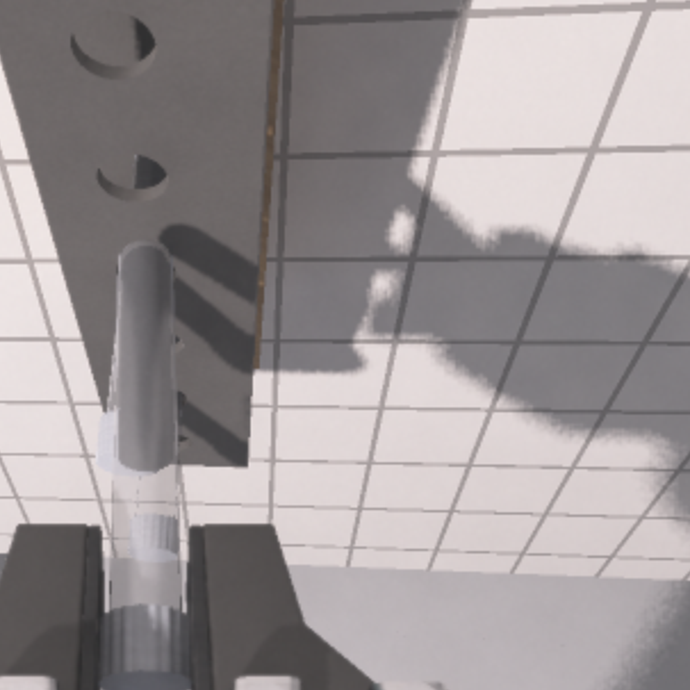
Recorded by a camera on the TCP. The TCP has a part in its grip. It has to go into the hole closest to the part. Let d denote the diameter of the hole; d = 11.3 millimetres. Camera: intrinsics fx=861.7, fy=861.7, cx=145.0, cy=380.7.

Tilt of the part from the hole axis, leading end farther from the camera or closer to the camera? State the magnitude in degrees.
9.2° farther
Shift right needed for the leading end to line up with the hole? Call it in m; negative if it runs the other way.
-0.0033
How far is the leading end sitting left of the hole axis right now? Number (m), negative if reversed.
-0.0033
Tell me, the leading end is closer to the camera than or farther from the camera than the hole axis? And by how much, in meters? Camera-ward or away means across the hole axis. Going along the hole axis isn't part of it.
0.0080 m farther
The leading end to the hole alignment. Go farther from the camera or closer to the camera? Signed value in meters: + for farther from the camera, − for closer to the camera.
-0.0080
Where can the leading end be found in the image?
(145, 257)
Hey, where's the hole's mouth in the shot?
(132, 178)
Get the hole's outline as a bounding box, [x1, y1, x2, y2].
[96, 154, 167, 201]
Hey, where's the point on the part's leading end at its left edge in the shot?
(121, 255)
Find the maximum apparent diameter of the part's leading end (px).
49
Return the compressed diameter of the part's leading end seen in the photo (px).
34
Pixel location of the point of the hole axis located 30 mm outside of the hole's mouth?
(114, 342)
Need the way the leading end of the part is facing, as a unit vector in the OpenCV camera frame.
[0.00, -0.81, 0.59]
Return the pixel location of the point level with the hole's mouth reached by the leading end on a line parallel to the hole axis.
(149, 212)
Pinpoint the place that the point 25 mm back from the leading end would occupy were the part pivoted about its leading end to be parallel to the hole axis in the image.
(132, 394)
